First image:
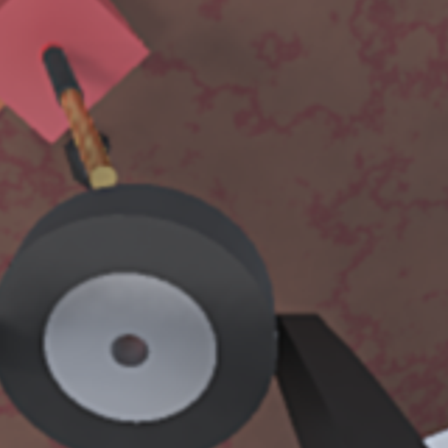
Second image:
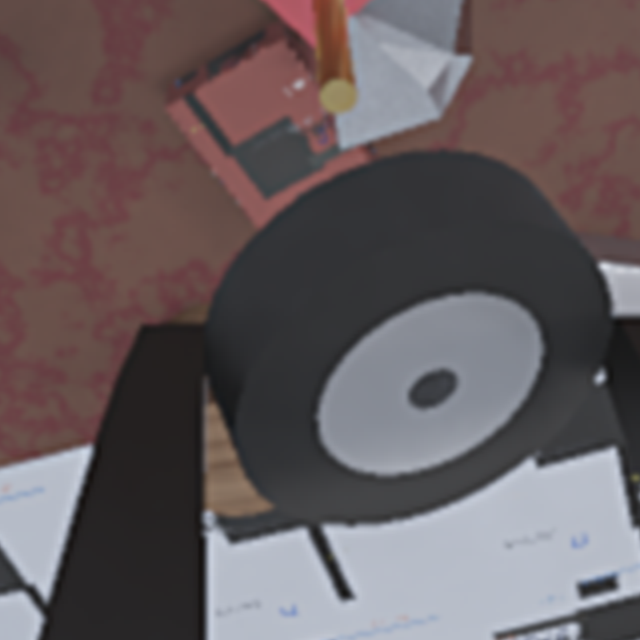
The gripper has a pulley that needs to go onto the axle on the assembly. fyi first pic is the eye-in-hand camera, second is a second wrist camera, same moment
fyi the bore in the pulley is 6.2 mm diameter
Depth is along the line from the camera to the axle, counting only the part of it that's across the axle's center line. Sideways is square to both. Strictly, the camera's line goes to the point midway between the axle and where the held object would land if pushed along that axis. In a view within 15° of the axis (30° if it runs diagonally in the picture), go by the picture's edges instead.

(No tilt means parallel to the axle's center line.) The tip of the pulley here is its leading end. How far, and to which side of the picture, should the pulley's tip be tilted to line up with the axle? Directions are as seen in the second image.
17° to the right
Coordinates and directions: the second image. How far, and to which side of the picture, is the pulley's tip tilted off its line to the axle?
17° to the left
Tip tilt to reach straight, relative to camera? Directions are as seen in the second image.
8° away from the camera.
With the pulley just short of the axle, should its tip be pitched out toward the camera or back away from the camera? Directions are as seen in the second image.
Back away from the camera
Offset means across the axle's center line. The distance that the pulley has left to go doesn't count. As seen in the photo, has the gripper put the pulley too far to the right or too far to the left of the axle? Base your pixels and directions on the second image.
It has put it too far to the right.
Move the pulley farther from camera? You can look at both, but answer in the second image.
No
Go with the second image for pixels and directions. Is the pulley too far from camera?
Yes
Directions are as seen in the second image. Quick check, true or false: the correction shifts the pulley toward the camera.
True
